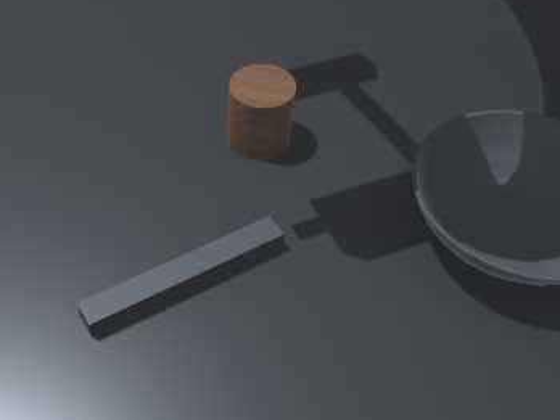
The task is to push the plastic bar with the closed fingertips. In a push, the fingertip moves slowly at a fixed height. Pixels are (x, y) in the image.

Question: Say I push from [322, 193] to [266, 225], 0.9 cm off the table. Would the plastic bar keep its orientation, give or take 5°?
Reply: Yes
